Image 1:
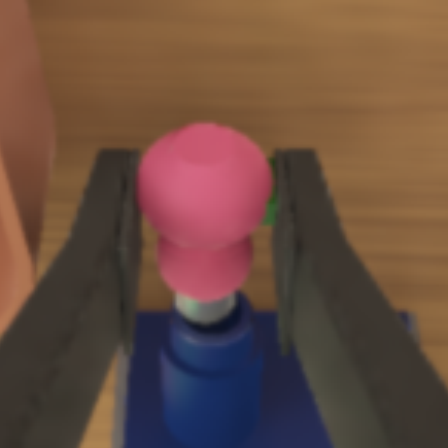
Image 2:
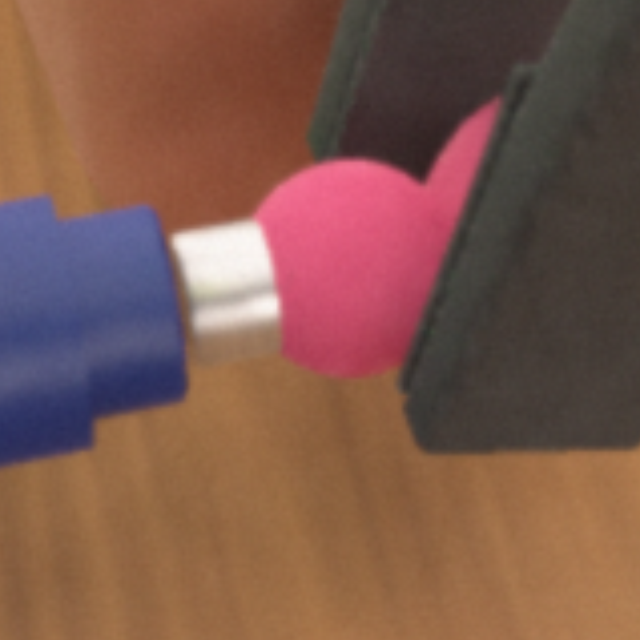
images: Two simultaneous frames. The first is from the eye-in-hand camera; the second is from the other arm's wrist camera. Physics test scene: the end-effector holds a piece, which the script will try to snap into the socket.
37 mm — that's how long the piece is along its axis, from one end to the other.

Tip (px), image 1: (204, 300)
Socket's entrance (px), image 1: (212, 311)
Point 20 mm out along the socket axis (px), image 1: (212, 234)
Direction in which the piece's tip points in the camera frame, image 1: [0.00, 0.70, 0.72]
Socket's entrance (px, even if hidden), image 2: (168, 302)
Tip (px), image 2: (182, 302)
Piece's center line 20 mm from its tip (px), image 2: (440, 251)
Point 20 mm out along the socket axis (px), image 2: (430, 252)
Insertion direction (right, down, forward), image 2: [-0.95, 0.17, -0.26]
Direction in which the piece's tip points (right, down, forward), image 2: [-0.95, 0.18, -0.25]
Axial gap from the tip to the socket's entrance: 1.2 mm
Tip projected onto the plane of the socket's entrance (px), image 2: (166, 305)
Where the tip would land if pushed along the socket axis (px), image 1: (204, 304)
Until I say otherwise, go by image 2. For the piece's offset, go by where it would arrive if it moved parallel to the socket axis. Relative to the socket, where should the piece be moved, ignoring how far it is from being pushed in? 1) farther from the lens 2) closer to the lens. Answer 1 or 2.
2
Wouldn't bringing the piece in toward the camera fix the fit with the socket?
Yes
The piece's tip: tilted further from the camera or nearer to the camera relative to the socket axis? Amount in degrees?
0°
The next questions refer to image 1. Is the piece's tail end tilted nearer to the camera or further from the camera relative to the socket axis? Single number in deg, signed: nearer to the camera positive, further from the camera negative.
+1
